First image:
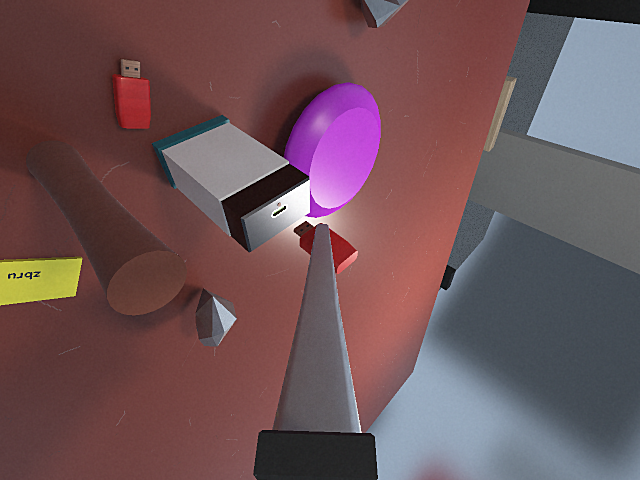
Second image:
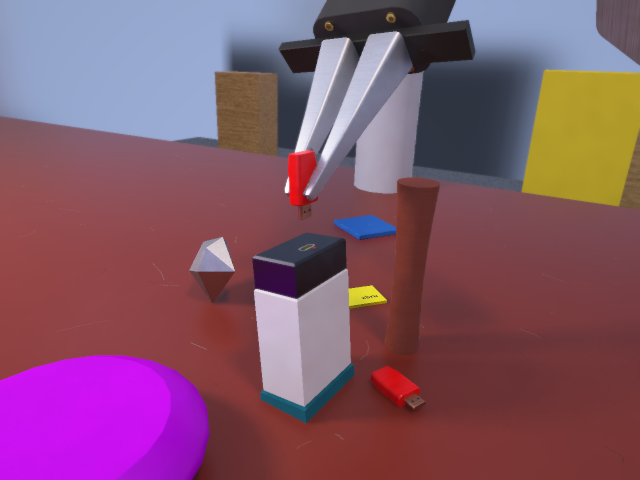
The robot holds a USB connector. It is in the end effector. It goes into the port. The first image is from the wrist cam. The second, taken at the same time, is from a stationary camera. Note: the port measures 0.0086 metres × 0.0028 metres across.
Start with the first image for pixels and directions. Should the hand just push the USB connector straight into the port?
Yes. It's lined up and straight, so guide it straight in.
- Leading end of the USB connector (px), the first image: (299, 226)
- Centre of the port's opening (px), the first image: (279, 210)
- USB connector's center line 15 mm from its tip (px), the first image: (323, 244)
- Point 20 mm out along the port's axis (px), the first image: (309, 233)
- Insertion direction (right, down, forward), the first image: [-0.71, -0.54, 0.46]
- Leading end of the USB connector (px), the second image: (305, 217)
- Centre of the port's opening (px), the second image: (306, 247)
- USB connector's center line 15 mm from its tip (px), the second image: (303, 184)
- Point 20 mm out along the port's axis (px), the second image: (304, 204)
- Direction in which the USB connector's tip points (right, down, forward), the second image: [0.04, 0.95, 0.31]
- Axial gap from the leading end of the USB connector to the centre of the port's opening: 13.9 mm
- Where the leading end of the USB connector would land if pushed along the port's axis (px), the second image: (306, 247)
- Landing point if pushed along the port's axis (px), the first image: (279, 210)
